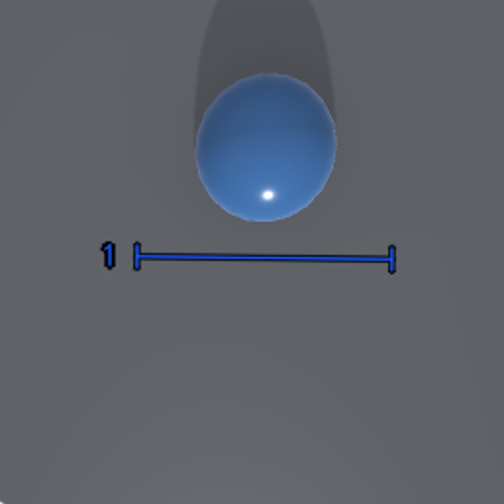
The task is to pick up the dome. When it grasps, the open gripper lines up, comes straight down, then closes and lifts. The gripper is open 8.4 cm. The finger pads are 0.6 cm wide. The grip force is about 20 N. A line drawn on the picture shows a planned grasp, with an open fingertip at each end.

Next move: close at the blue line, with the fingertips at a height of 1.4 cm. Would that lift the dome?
No
